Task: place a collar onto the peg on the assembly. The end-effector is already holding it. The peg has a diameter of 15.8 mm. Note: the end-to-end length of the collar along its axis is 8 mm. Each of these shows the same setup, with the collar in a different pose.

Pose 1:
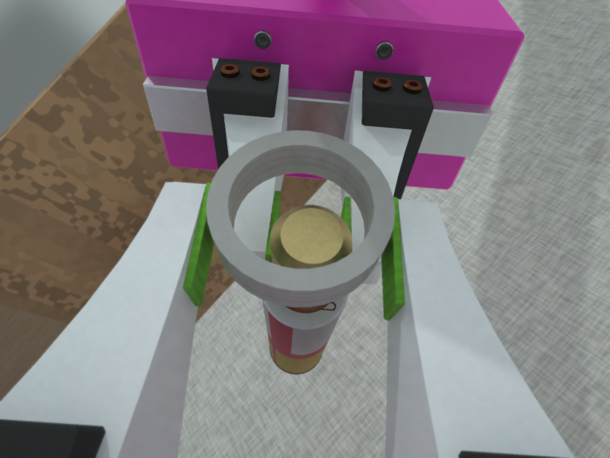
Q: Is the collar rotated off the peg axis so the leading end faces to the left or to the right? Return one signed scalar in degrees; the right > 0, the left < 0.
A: 0
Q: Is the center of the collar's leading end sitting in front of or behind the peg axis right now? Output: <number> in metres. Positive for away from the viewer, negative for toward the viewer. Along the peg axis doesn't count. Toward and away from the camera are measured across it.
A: 0.0011
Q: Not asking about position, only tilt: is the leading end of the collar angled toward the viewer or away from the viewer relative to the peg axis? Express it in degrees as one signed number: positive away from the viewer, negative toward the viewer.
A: 0
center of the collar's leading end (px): (299, 225)
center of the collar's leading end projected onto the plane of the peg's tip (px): (299, 228)
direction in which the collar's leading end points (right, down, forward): [-0.05, 0.48, 0.88]

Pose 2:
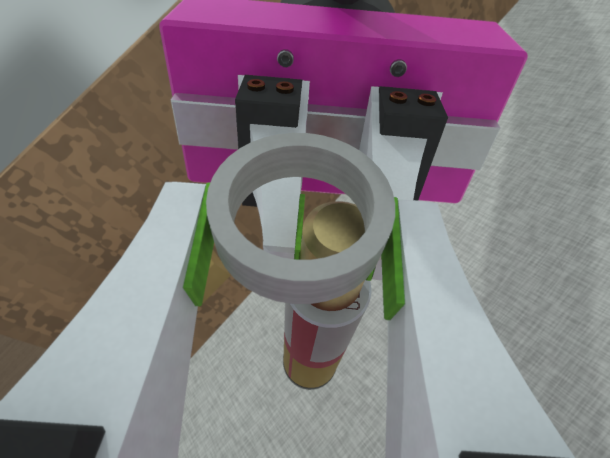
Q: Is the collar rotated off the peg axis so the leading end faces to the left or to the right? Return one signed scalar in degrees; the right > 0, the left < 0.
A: 0
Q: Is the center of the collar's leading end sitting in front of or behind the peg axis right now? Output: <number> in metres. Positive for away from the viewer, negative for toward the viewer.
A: -0.0036
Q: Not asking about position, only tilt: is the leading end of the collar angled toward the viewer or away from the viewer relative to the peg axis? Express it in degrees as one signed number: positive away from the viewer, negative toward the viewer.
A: -1
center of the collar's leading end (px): (299, 225)
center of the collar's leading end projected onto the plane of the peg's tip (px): (299, 235)
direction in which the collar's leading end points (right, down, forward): [-0.05, 0.57, 0.82]

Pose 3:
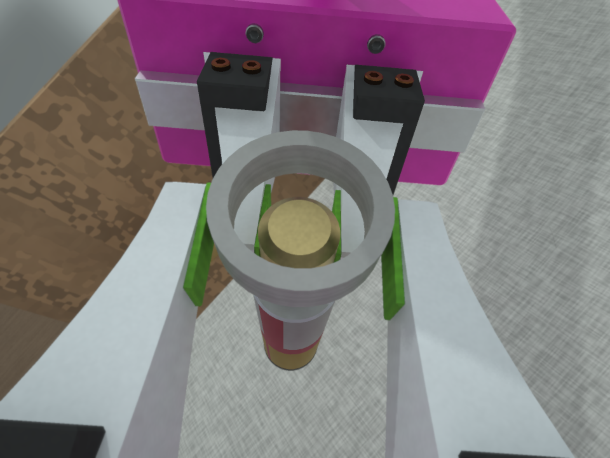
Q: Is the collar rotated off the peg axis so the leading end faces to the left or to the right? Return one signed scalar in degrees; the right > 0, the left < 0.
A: 0
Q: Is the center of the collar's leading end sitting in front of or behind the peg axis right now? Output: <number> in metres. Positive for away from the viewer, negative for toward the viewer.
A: 0.0000
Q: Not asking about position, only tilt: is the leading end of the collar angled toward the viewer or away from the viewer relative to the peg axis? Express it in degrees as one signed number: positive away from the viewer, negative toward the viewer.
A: 0
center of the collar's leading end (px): (299, 225)
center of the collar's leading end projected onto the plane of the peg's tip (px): (299, 226)
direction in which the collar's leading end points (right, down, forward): [-0.05, 0.48, 0.88]

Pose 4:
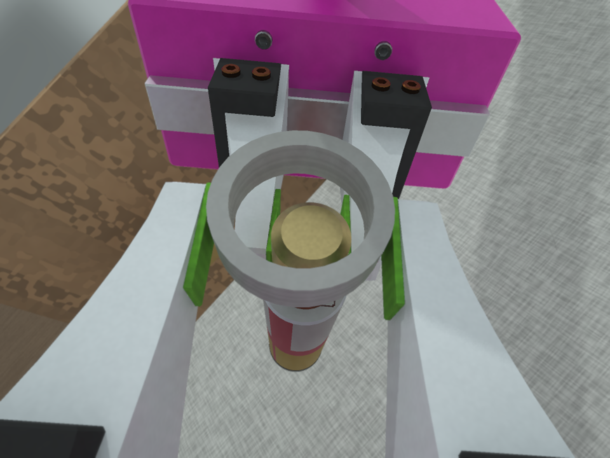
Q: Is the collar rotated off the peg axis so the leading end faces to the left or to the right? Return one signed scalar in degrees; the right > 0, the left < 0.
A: 0
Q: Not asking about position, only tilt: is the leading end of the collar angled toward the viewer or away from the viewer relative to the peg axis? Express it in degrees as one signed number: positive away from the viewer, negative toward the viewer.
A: 0
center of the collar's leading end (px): (299, 225)
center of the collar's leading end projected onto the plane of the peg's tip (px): (299, 230)
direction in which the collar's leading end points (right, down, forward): [-0.06, 0.48, 0.88]

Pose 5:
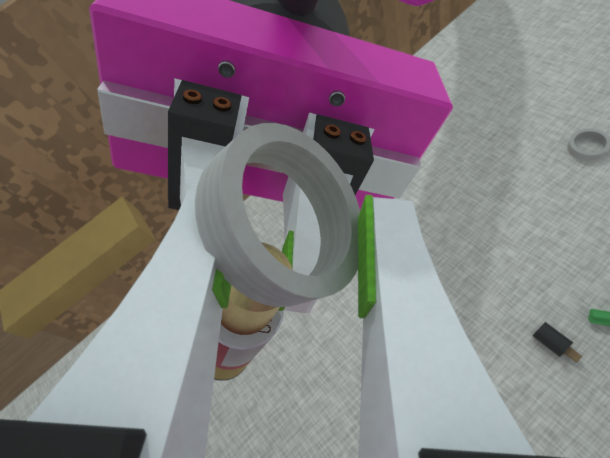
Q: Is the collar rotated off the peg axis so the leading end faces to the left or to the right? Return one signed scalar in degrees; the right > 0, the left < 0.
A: -26
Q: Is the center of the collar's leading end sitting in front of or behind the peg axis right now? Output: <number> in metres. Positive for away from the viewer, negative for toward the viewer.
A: 0.0046
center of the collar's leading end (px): (272, 222)
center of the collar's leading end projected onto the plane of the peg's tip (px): (261, 251)
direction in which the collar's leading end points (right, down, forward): [-0.66, 0.32, 0.68]

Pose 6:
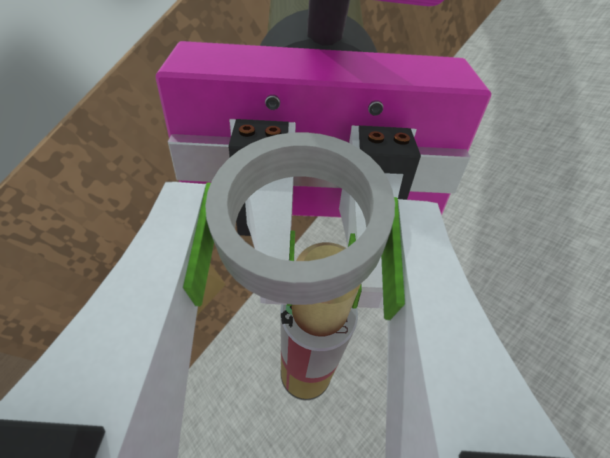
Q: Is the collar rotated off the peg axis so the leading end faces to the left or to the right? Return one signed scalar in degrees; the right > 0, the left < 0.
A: 3
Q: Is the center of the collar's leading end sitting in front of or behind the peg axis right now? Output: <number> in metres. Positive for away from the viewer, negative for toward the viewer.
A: -0.0017
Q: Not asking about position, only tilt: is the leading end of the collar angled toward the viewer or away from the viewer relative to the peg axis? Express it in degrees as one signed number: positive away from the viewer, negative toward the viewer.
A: 0
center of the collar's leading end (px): (300, 225)
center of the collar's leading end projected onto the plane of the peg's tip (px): (297, 269)
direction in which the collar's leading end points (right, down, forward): [0.00, 0.55, 0.83]

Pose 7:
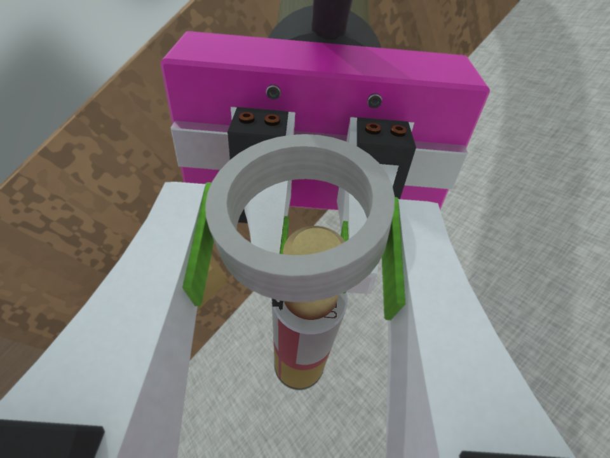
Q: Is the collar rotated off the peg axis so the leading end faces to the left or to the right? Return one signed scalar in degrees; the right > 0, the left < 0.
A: 6
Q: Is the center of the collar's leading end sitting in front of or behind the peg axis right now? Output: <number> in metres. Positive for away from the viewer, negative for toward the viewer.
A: -0.0058
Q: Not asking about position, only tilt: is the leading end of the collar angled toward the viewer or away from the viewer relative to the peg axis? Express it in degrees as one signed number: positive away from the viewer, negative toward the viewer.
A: -3
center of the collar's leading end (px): (301, 225)
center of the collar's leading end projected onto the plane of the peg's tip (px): (298, 269)
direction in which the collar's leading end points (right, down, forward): [0.04, 0.61, 0.79]

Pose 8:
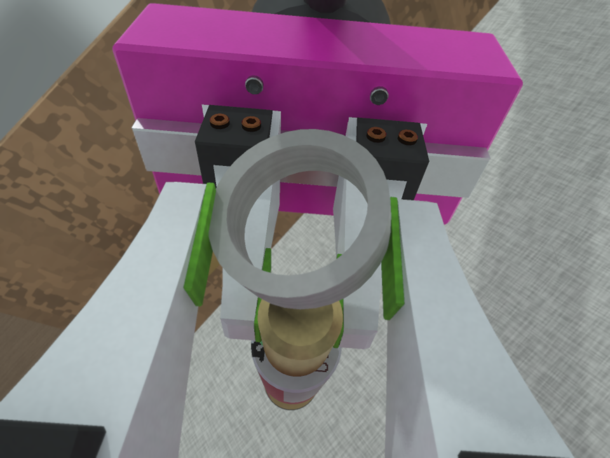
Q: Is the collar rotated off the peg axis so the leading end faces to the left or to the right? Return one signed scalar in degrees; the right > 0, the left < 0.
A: 15
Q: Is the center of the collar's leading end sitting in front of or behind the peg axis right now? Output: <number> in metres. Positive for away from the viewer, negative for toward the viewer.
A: 0.0149
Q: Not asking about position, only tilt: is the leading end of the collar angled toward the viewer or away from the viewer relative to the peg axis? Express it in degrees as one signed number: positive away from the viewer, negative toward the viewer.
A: 6
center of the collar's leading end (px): (305, 226)
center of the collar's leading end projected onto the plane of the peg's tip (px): (304, 238)
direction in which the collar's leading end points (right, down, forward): [0.22, 0.40, 0.89]
